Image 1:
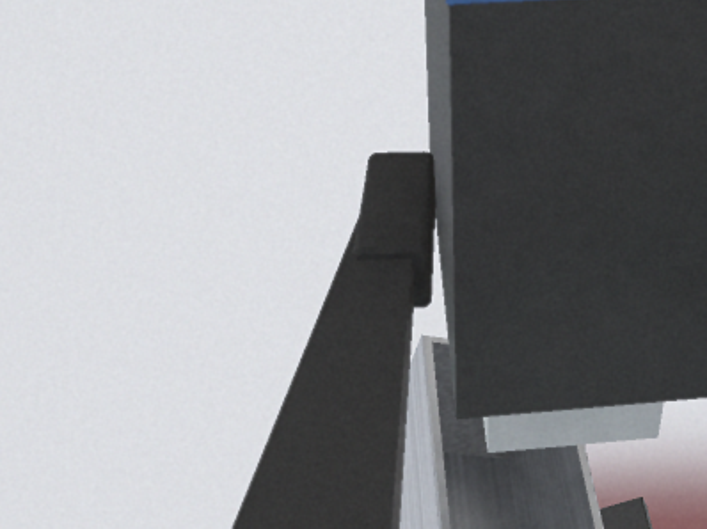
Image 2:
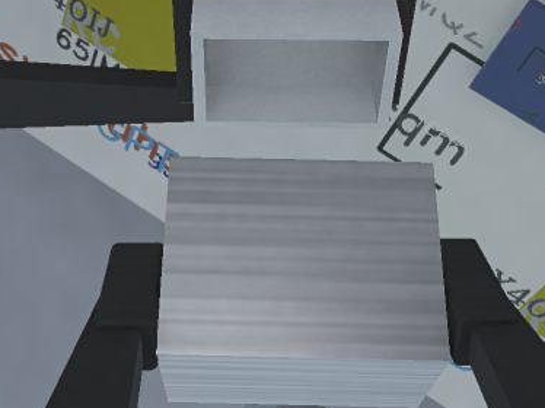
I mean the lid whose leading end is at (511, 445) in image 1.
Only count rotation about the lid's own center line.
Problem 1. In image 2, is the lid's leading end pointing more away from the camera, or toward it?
away
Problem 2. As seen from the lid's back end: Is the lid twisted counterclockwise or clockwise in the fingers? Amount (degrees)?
0°
